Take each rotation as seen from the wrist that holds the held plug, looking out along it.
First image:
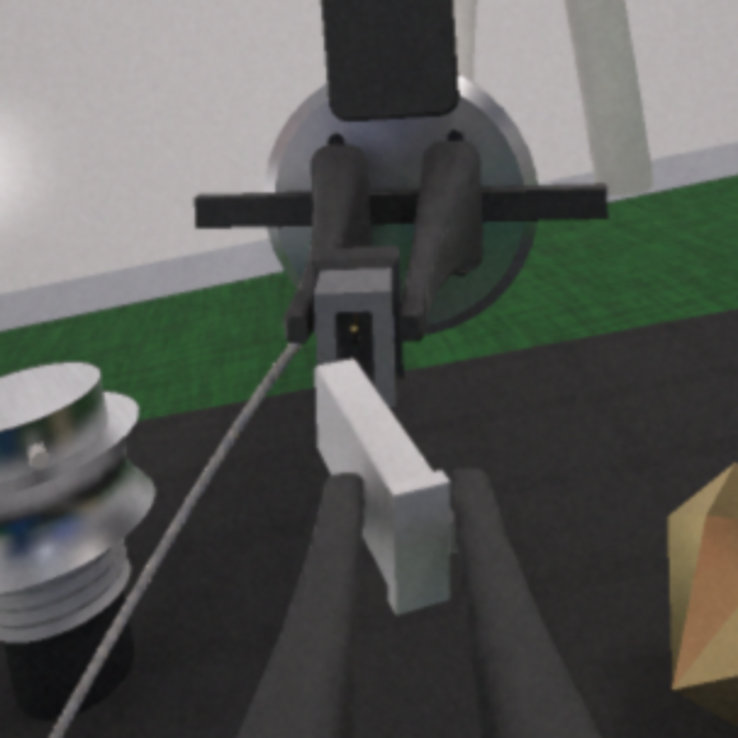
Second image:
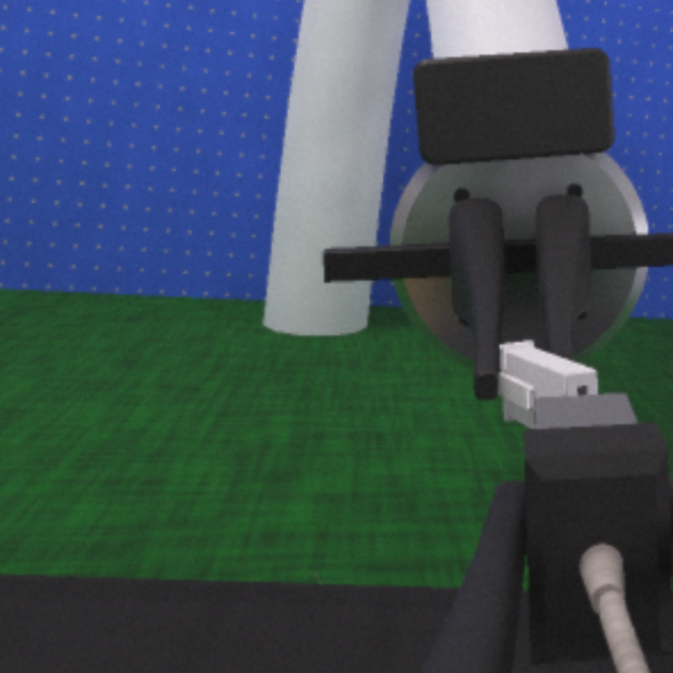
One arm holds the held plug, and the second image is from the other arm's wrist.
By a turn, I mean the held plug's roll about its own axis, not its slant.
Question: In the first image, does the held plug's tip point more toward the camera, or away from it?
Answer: Away
